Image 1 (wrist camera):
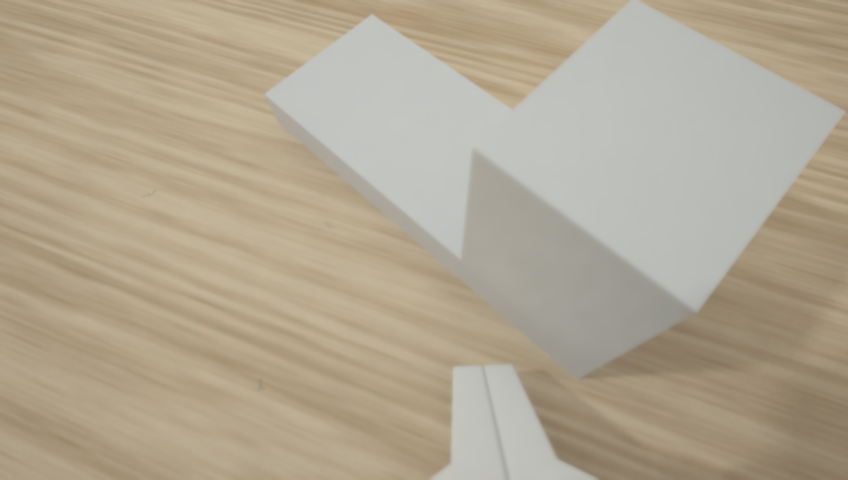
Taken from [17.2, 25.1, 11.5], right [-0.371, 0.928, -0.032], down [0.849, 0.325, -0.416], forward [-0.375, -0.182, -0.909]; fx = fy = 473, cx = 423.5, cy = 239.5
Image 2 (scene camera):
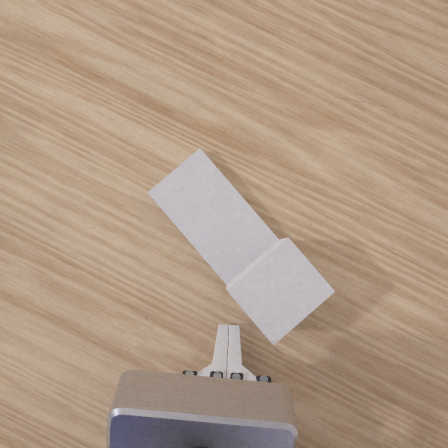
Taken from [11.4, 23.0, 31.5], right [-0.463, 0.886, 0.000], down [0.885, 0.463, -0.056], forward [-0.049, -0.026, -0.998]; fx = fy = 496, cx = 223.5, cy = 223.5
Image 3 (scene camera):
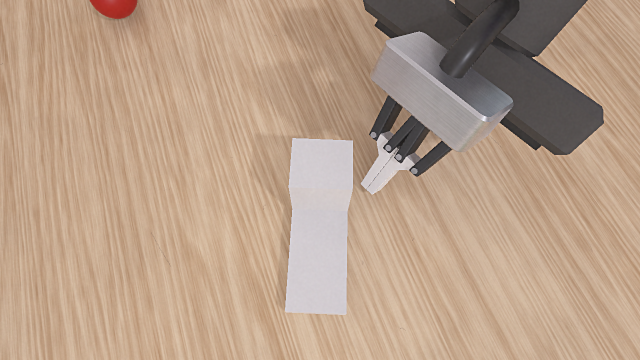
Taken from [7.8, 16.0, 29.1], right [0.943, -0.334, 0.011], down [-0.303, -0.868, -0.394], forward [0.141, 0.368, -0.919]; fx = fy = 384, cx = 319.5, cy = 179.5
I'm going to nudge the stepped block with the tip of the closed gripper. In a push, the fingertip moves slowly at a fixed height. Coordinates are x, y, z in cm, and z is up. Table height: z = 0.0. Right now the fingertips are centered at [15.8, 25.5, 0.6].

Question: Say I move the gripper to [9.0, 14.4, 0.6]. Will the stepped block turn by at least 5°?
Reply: No

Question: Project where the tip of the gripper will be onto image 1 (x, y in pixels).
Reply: [220, 54]

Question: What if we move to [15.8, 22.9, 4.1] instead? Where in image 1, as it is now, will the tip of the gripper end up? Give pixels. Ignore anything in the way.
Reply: [349, 312]

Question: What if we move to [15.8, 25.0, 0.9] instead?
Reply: [463, 388]

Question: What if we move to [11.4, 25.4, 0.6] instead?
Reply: [535, 230]
